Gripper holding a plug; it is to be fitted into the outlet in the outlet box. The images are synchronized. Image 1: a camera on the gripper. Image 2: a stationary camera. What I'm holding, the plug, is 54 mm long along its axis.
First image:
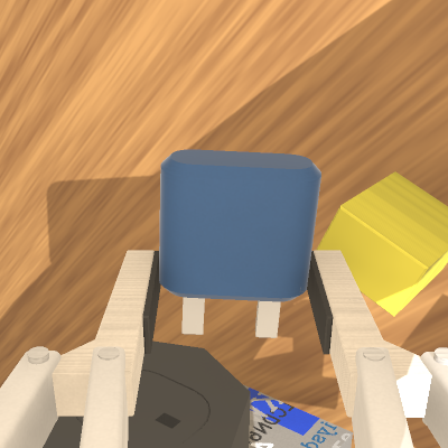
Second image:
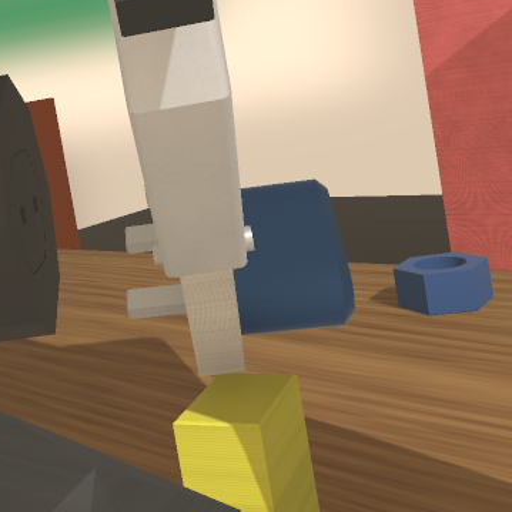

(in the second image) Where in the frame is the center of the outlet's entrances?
[29, 209]
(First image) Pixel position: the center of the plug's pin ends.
[229, 333]
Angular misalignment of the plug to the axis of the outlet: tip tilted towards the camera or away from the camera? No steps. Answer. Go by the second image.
Away
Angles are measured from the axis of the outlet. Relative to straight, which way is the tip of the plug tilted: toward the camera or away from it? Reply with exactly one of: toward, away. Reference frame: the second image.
away
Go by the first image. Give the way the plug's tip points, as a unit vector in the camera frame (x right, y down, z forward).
[-0.04, 0.88, 0.47]
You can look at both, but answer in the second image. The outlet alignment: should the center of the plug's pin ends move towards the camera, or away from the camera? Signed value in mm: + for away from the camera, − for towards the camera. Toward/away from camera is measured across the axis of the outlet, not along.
17.9
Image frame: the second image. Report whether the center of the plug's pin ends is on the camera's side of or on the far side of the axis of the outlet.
Camera's side
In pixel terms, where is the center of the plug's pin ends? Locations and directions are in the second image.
[126, 271]
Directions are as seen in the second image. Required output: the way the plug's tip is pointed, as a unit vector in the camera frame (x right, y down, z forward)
[-0.97, 0.14, 0.19]
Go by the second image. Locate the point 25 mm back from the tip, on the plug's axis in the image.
[222, 260]
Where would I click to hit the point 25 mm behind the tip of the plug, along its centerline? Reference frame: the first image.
[234, 258]
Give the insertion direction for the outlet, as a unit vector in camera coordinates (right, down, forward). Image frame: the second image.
[-0.97, 0.17, 0.15]
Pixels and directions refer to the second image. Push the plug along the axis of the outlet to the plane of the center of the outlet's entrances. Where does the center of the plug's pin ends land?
[29, 285]
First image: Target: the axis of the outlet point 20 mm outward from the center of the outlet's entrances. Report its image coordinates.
[138, 354]
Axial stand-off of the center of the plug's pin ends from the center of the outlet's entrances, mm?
26.5 mm
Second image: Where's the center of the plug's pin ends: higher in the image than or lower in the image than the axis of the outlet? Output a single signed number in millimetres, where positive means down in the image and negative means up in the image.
20.9
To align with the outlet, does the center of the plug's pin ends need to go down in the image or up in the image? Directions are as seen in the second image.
Up
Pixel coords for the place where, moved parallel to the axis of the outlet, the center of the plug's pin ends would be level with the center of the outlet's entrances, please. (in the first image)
[228, 404]
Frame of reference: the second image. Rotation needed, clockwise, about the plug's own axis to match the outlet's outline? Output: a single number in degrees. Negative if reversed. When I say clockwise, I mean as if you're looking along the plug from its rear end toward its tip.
37
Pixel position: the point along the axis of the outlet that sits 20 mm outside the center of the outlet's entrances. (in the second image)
[97, 198]
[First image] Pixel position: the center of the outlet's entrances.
[141, 407]
